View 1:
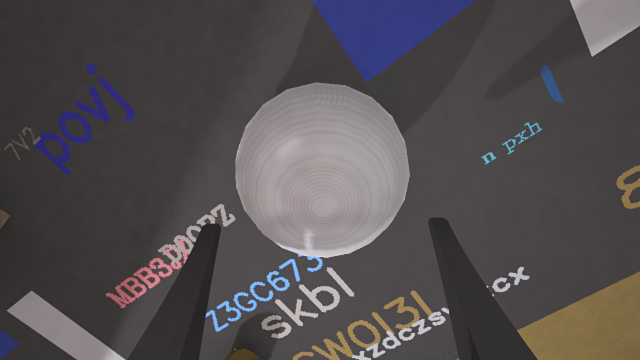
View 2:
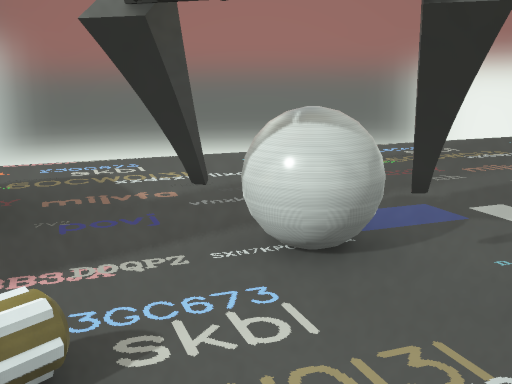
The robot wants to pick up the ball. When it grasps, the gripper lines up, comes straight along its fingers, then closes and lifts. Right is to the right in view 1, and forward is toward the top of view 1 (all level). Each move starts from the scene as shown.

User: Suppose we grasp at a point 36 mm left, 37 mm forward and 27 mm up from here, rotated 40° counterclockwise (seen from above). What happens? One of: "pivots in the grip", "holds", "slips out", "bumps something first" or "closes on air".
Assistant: closes on air

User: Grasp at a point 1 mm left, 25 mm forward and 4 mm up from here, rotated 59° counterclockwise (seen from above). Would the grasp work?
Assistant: Yes.

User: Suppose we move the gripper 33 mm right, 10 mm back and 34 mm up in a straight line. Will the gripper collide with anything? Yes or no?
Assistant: No

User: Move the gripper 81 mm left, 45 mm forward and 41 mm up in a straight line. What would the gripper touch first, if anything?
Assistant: The ball

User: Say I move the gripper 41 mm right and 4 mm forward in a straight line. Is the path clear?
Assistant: No

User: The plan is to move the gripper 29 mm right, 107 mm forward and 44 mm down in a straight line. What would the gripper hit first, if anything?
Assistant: The ball
